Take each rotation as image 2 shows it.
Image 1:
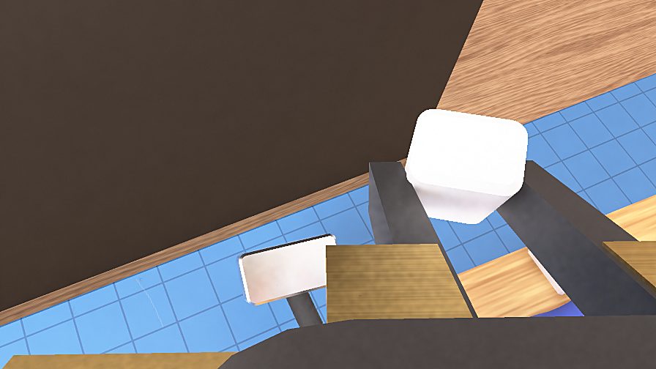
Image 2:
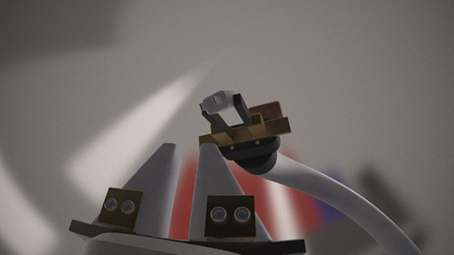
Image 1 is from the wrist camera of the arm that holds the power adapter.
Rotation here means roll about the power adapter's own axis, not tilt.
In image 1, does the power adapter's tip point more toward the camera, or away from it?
away
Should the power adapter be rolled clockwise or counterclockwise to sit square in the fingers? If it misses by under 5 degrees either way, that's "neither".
clockwise
